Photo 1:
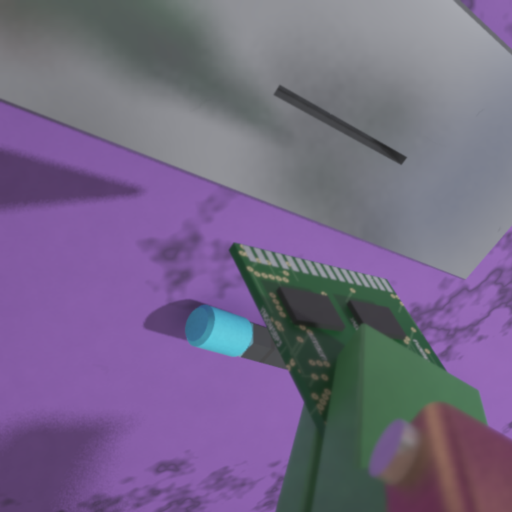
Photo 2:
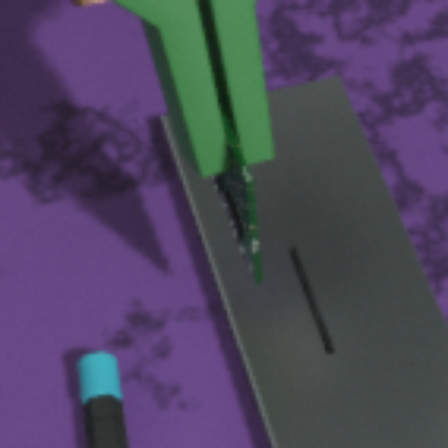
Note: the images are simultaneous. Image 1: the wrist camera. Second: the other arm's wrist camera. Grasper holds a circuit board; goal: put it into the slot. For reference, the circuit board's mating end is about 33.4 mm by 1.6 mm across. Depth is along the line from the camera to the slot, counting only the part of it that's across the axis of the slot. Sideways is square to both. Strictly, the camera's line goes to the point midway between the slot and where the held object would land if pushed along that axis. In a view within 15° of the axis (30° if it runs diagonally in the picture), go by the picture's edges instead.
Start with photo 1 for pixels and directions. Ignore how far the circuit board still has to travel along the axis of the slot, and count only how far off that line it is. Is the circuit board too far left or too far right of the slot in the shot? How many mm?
Left, 18.8 mm
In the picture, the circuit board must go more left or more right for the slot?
More right
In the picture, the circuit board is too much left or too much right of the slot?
Too much left
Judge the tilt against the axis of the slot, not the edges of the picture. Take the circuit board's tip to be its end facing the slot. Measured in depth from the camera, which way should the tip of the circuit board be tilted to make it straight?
Away from the camera
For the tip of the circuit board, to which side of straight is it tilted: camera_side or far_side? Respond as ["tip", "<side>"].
["tip", "camera_side"]
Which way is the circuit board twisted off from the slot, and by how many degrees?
Counterclockwise, 3°
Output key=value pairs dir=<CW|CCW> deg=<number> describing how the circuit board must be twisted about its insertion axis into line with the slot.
dir=CW deg=3
